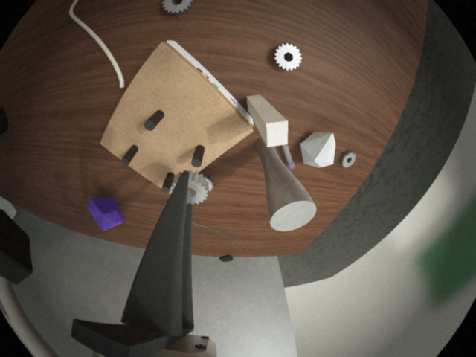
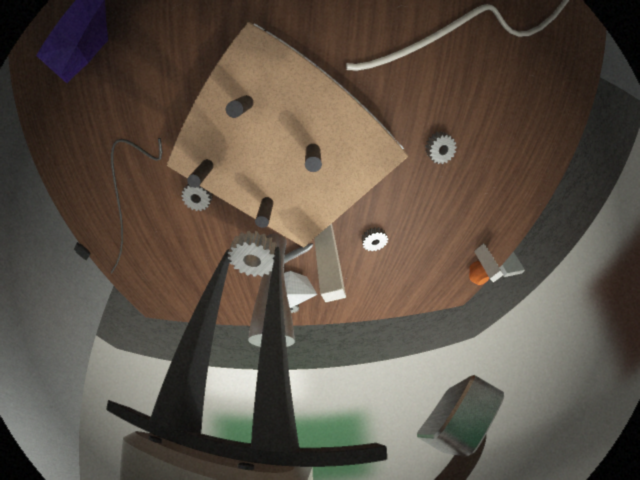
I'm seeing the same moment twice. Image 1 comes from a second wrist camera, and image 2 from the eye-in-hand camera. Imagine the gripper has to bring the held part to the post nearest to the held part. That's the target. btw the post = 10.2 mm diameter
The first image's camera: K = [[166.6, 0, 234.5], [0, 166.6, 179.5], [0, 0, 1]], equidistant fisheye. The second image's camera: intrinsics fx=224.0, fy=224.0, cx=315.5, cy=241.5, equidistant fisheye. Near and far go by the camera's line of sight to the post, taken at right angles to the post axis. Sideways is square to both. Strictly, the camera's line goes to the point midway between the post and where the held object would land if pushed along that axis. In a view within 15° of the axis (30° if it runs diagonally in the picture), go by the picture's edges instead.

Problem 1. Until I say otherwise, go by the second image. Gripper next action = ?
It's lined up and straight, so slide it straight on.
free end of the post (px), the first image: [196, 163]
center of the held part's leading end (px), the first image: [191, 183]
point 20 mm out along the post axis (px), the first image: [192, 177]
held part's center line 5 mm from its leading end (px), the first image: [190, 188]
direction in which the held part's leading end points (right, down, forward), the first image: [-0.02, -0.69, 0.73]
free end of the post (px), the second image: [262, 222]
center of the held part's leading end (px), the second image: [254, 249]
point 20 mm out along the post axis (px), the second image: [257, 241]
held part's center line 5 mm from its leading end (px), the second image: [253, 254]
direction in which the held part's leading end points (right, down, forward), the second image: [-0.02, -0.69, 0.73]
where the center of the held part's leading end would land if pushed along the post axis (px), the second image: [261, 222]
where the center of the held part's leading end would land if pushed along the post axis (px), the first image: [196, 163]
